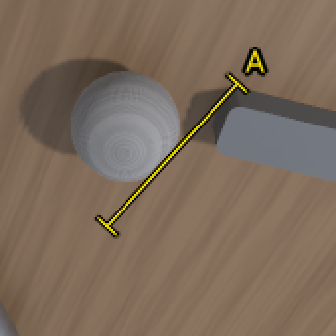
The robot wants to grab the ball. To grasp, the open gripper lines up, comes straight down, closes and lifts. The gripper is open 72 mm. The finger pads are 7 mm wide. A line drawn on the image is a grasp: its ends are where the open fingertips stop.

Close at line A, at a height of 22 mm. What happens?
A finger catches its edge, and pushes it aside.
